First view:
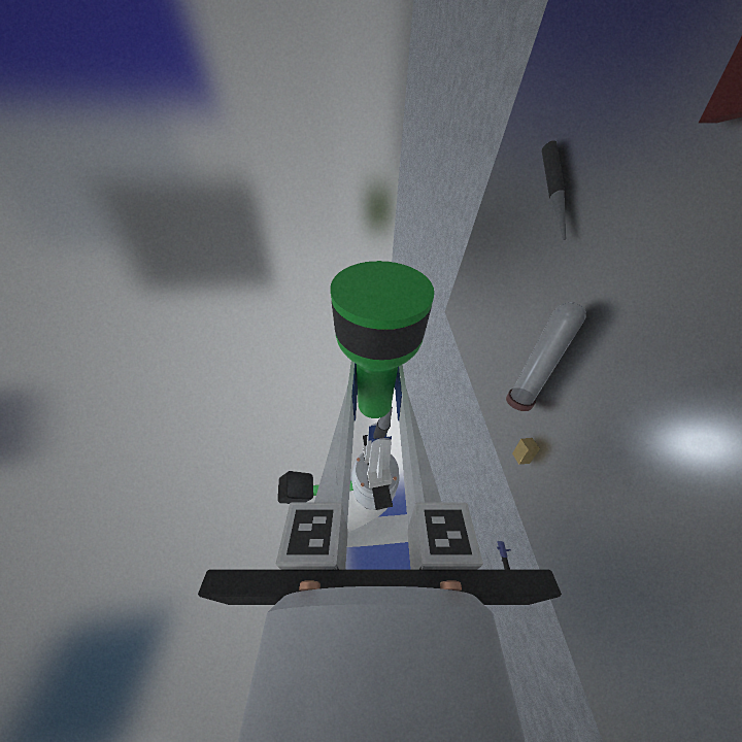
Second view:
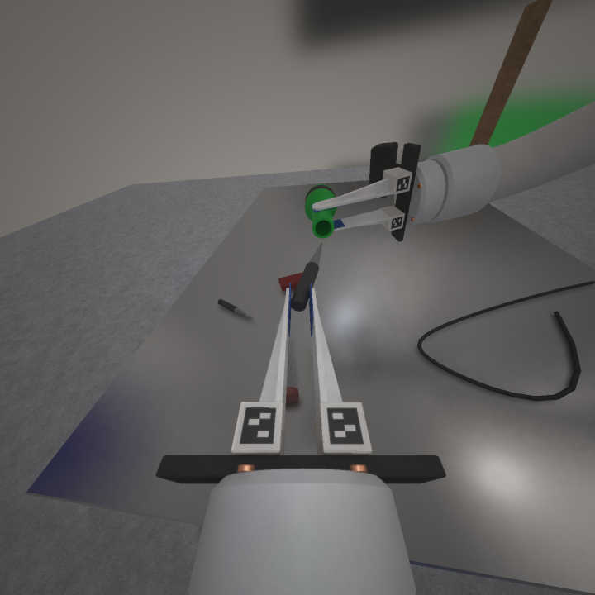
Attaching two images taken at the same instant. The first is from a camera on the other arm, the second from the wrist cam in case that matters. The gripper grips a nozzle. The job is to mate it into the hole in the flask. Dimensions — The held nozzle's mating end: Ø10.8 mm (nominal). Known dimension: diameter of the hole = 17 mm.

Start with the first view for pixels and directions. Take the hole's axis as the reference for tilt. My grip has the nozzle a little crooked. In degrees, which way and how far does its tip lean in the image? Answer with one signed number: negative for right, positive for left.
-4°
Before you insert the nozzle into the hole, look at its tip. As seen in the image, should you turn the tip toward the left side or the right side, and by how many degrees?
The left side, 4 degrees
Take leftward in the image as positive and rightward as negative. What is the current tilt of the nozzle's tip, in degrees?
-4°
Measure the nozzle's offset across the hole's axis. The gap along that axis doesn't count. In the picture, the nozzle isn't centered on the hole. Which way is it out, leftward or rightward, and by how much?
Rightward, 12 mm
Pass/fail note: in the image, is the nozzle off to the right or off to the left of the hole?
Off to the right
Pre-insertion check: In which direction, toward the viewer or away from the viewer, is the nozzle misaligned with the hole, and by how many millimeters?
Away from the viewer, 5 mm
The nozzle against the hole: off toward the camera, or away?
away
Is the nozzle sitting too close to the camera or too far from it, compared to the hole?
Too far
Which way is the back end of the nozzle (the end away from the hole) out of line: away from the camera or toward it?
Away from the camera
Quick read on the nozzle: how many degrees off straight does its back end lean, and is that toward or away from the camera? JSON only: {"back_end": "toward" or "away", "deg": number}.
{"back_end": "away", "deg": 12}
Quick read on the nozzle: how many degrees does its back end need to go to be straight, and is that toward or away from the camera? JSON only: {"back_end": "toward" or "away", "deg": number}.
{"back_end": "toward", "deg": 12}
